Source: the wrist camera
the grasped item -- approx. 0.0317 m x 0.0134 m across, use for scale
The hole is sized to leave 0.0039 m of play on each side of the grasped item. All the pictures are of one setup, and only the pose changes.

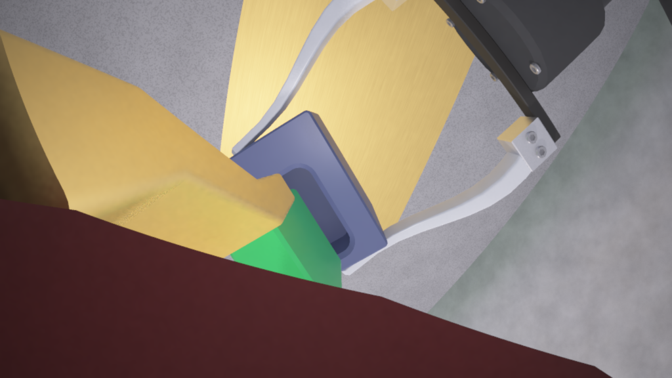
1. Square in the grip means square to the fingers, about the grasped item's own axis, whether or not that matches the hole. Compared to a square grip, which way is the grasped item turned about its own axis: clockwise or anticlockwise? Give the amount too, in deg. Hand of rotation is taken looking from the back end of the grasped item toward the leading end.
0 degrees

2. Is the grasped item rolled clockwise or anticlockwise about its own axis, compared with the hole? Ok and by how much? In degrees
0 degrees

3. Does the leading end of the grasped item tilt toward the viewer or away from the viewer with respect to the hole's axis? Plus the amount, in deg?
0 degrees

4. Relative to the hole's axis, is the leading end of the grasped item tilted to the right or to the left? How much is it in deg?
0 degrees

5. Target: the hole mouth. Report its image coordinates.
[307, 219]

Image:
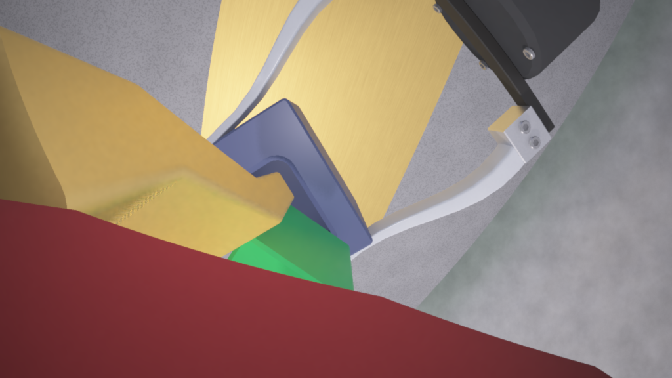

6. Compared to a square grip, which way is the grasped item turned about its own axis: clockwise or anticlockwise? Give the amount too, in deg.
23 degrees anticlockwise

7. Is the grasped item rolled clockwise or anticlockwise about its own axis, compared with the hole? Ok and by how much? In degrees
23 degrees anticlockwise

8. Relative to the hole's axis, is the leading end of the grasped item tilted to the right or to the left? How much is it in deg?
3 degrees right

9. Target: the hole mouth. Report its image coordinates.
[285, 215]
